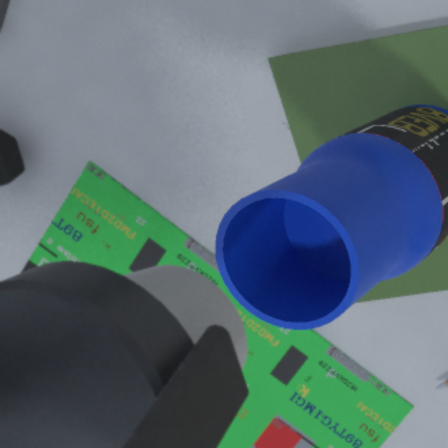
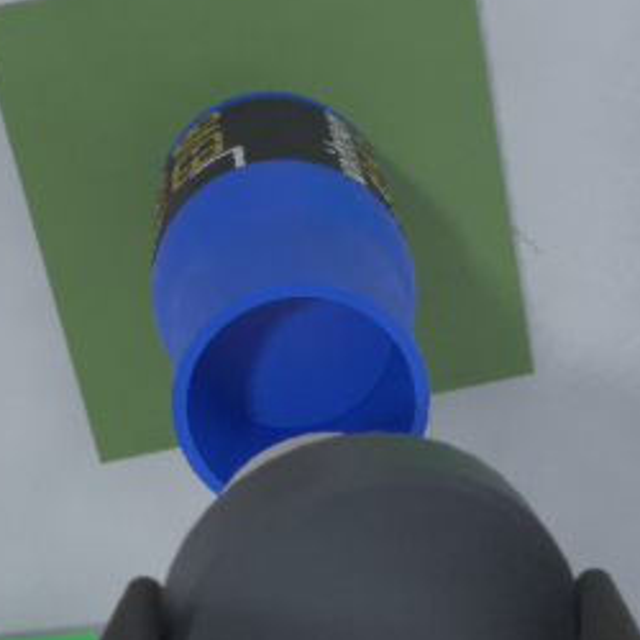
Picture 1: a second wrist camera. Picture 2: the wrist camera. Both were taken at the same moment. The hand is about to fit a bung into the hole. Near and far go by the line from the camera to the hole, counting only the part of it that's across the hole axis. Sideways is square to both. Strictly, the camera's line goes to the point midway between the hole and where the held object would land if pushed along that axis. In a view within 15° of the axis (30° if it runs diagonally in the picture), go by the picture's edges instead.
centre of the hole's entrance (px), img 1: (286, 261)
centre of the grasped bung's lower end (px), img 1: (185, 329)
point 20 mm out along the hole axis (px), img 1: (233, 297)
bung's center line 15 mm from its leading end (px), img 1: (116, 368)
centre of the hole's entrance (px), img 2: (301, 406)
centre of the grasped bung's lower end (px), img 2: (322, 541)
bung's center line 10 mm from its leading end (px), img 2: (343, 586)
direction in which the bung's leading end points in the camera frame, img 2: [-0.24, -0.42, 0.87]
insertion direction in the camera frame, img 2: [-0.11, -0.45, 0.89]
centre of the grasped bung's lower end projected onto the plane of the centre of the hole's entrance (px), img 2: (301, 406)
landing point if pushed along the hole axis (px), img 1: (287, 261)
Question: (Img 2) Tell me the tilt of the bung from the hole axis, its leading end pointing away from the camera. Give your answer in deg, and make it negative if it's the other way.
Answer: 0
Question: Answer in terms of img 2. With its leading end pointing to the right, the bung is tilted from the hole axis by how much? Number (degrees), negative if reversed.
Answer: -8
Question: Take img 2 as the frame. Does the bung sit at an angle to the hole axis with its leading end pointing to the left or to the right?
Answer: left
